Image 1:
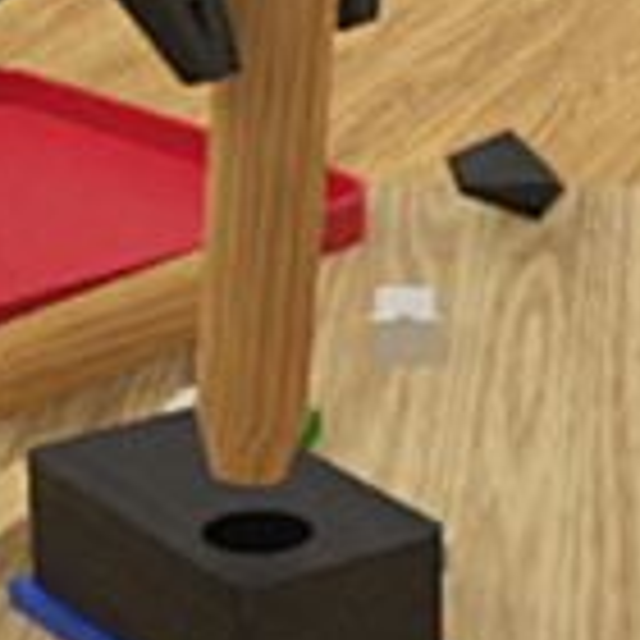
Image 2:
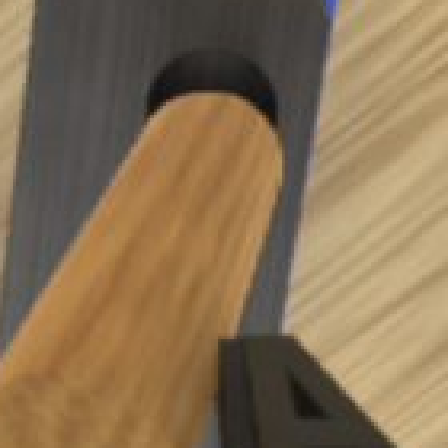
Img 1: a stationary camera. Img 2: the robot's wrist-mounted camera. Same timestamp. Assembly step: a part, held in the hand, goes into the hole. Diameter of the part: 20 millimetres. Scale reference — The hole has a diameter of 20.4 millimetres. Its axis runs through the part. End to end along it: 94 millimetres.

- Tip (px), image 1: (248, 473)
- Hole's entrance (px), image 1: (257, 531)
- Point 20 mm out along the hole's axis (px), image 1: (255, 427)
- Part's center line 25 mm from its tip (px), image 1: (256, 335)
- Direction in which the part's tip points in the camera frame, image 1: [-0.06, 0.93, 0.36]
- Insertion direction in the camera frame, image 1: [0.01, 0.90, 0.45]
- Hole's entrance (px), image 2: (211, 111)
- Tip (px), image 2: (222, 134)
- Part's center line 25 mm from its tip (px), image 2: (194, 195)
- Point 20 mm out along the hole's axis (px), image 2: (207, 152)
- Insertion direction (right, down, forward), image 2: [0.08, -0.23, 0.97]
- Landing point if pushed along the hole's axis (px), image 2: (224, 112)
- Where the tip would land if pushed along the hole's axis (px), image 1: (249, 534)
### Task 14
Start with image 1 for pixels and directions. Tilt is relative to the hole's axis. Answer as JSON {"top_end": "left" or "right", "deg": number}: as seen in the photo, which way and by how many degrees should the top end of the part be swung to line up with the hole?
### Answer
{"top_end": "left", "deg": 4}
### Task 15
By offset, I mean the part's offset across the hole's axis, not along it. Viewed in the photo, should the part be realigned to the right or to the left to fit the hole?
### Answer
Right
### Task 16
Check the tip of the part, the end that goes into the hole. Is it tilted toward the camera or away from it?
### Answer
Toward the camera
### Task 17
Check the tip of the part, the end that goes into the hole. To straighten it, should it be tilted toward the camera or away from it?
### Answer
Away from it
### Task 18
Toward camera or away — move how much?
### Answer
1.2 mm away from the camera.
